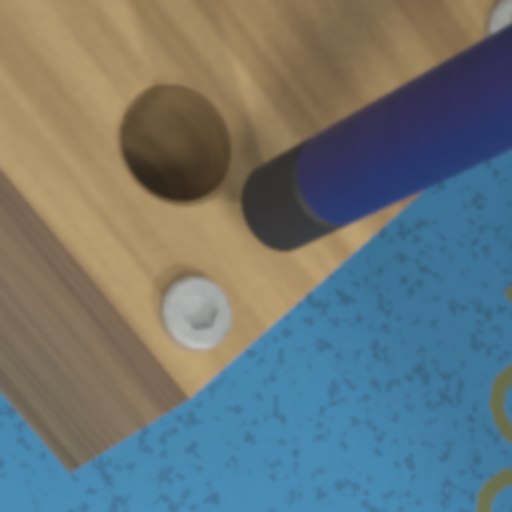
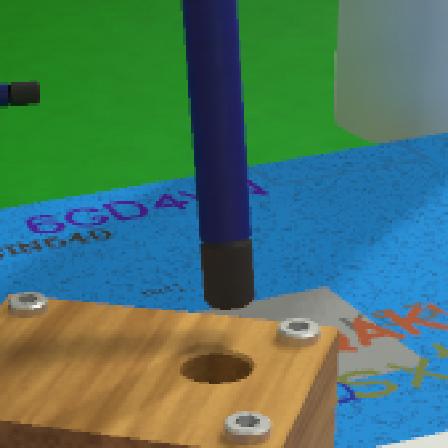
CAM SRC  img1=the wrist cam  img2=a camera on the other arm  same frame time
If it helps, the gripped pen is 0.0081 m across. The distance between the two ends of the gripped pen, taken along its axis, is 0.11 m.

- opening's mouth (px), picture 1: (178, 140)
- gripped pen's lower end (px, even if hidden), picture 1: (274, 210)
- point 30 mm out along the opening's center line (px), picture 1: (294, 12)
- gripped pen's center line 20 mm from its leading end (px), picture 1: (394, 148)
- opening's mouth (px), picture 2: (215, 366)
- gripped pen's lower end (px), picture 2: (230, 304)
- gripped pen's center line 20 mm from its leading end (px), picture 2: (221, 178)
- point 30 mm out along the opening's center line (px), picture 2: (216, 180)
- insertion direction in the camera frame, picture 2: [0.07, 0.87, 0.49]
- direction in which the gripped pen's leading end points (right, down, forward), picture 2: [0.12, 0.93, 0.35]
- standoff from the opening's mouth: 6 mm
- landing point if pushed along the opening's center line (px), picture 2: (230, 337)
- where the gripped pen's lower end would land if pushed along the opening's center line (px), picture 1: (252, 228)
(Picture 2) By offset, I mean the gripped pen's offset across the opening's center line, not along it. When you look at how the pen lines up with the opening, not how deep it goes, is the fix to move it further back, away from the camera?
No
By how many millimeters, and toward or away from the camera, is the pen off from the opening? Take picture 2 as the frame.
10 mm away from the camera.
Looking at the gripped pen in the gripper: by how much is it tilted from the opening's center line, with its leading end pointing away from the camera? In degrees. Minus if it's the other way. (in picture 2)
-8
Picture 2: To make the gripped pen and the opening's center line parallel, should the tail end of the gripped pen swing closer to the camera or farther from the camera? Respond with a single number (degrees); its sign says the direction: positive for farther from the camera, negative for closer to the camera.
-8
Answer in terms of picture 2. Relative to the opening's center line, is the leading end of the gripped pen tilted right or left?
right
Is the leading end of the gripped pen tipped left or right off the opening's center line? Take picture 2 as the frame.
right
